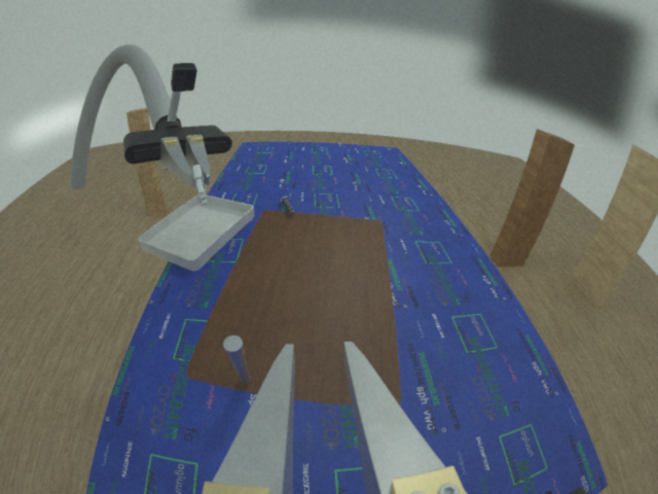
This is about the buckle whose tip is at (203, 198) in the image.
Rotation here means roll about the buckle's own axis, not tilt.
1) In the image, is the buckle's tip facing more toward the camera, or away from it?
Toward
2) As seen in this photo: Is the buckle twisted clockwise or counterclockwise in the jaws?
Counterclockwise
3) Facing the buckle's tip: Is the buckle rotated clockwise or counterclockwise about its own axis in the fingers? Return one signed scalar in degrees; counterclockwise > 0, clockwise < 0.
18
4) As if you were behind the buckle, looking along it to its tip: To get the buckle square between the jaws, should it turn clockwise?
No
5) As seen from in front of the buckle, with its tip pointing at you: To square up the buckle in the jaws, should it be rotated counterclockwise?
No
